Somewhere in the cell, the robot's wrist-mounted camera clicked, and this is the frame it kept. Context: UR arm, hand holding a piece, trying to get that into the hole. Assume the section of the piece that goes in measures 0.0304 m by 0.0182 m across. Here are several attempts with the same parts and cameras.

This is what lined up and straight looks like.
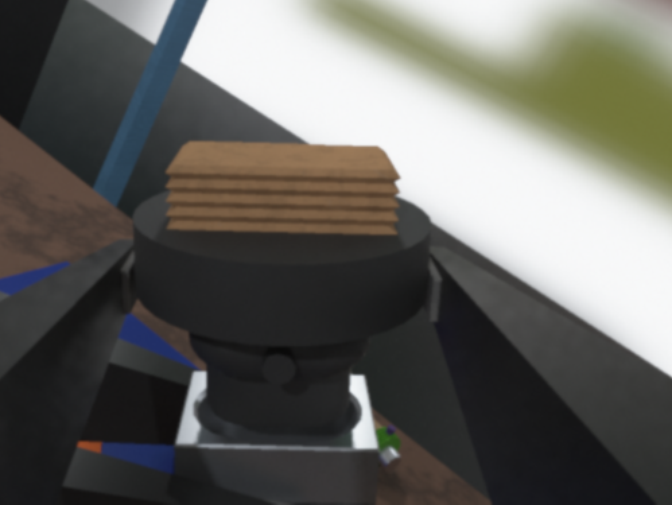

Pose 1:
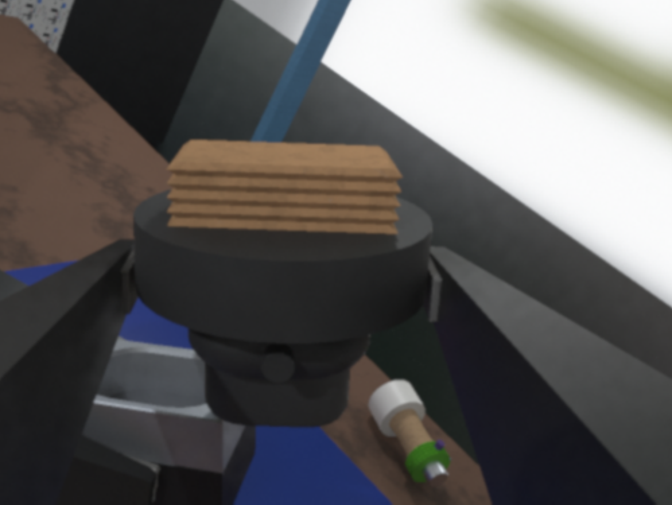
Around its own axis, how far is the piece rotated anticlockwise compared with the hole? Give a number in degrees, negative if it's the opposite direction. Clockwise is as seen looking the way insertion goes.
+13

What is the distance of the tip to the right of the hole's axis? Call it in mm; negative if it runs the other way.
+26.0

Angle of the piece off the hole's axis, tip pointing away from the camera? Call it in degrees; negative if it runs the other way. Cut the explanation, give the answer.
0

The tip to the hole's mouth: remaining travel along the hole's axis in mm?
2.7 mm

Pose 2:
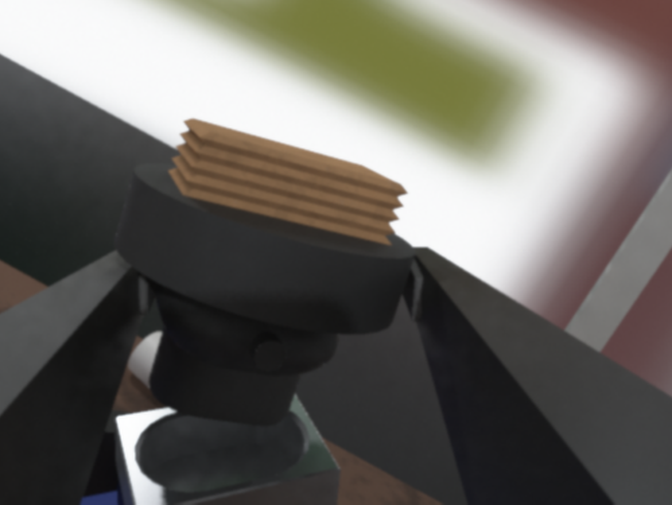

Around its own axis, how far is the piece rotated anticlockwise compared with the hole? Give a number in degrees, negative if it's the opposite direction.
-6

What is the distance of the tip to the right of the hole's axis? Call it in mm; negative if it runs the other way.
-1.3

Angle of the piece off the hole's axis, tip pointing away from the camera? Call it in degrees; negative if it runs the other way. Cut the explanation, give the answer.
-11

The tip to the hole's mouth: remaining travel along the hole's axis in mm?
6.7 mm

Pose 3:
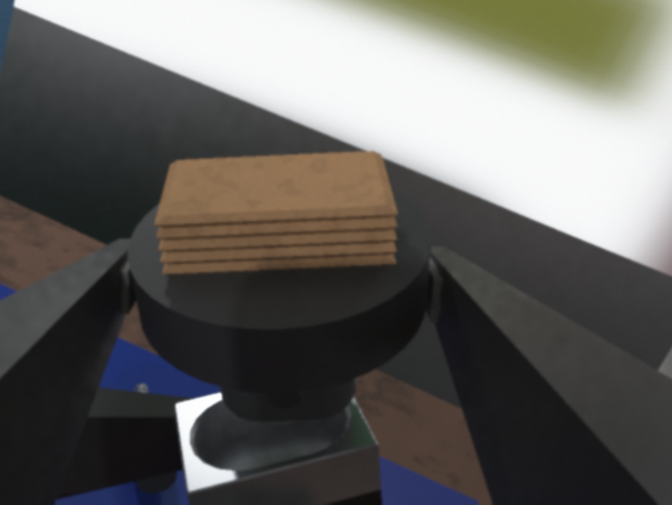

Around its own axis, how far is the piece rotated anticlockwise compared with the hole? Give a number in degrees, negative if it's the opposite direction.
-13

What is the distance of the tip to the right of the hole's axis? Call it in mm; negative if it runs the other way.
+4.9

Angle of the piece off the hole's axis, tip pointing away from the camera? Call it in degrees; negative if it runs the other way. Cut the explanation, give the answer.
+8

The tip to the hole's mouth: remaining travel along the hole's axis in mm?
4.2 mm

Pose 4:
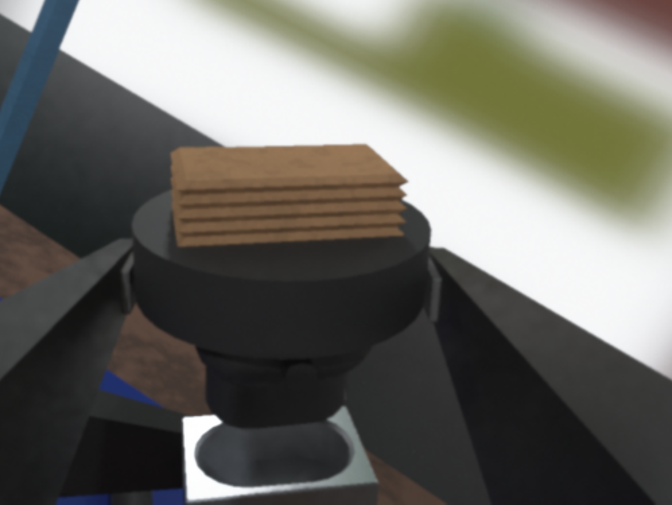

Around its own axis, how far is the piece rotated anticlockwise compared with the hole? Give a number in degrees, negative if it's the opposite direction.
+2

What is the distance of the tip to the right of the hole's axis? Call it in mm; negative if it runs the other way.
+0.1

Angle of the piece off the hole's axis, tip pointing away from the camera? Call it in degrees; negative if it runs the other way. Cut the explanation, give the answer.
+2

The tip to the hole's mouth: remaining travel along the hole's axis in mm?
13.4 mm

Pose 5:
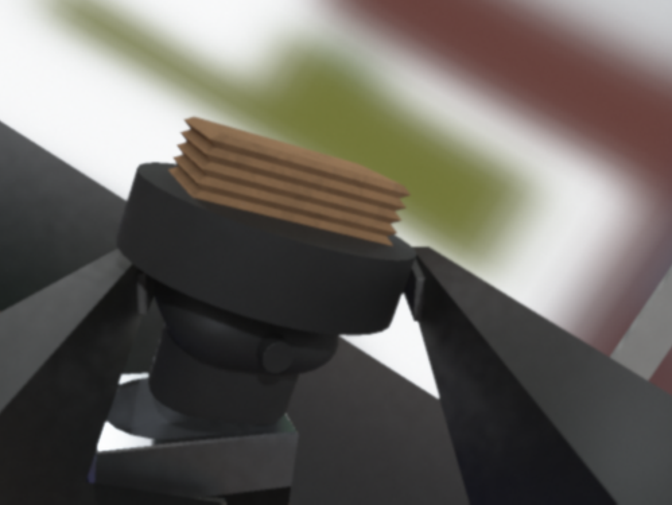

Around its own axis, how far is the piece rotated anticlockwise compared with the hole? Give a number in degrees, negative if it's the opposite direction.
0

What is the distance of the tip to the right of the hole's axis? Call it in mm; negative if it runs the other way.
+5.9

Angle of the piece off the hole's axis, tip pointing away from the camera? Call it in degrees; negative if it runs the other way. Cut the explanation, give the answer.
-4

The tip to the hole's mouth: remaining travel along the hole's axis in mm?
3.2 mm

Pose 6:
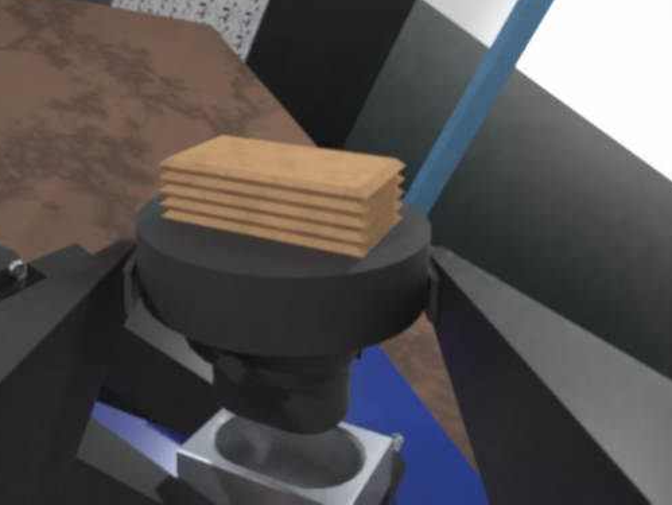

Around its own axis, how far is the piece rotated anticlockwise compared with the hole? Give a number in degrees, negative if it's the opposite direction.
+1

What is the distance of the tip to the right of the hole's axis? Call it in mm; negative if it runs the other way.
-1.7

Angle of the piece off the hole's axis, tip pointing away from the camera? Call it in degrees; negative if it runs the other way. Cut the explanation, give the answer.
+3

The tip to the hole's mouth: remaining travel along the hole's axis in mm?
12.2 mm

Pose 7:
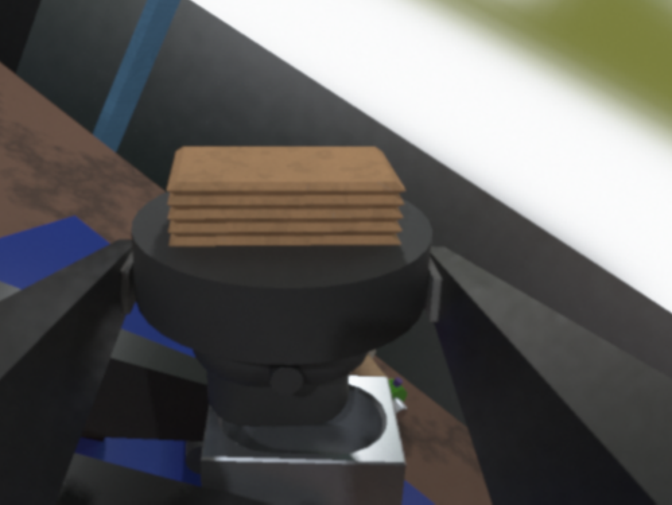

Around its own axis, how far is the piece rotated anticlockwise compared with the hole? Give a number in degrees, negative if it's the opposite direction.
+4

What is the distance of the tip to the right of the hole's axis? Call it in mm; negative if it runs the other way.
-5.3

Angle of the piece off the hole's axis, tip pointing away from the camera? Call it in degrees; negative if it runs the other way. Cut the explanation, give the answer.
0

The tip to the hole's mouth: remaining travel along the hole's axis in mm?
0.9 mm
